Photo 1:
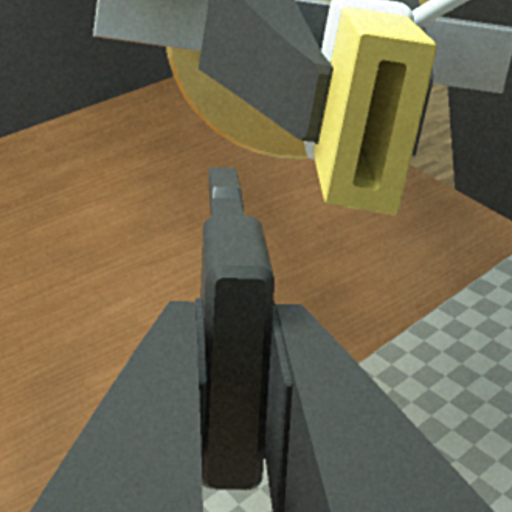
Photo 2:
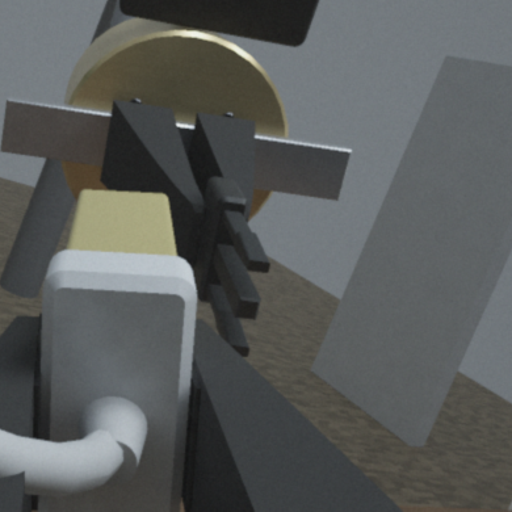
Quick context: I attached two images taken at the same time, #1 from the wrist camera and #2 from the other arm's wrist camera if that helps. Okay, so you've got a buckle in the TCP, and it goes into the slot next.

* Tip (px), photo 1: [220, 231]
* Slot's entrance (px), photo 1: [379, 126]
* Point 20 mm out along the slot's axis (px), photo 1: [398, 164]
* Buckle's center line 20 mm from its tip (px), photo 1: [225, 290]
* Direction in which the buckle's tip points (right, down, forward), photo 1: [0.00, -0.24, 0.97]
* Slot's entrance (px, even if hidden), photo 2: [118, 288]
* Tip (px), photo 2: [248, 309]
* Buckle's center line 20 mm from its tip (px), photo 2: [228, 265]
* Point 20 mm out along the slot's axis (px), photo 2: [120, 243]
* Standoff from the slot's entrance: 24.6 mm
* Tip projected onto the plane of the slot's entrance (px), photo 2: [271, 378]
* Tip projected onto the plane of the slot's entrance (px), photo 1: [224, 176]
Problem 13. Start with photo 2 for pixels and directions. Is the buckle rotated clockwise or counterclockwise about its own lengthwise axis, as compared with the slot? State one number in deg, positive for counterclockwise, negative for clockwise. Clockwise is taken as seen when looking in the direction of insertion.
+7
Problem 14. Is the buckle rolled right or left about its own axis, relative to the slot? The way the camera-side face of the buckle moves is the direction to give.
Right
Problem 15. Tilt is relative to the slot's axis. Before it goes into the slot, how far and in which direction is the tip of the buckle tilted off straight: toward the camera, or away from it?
3° away from the camera
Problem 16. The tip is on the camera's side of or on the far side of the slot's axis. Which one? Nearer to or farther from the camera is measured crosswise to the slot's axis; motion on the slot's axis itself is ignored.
Far side
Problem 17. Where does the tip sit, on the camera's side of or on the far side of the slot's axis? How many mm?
20.1 mm to the far side
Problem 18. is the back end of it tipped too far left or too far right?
left
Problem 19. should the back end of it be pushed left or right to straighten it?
right
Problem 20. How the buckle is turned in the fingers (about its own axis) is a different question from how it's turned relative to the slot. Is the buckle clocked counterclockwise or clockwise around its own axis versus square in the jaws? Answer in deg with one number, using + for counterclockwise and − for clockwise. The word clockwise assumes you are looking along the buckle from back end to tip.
0
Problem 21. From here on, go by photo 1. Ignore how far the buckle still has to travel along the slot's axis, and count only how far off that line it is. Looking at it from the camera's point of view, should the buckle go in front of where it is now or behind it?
front
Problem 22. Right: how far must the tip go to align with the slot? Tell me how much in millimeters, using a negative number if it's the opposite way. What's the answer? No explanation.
+29.7
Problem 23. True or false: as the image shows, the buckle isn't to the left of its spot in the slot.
False
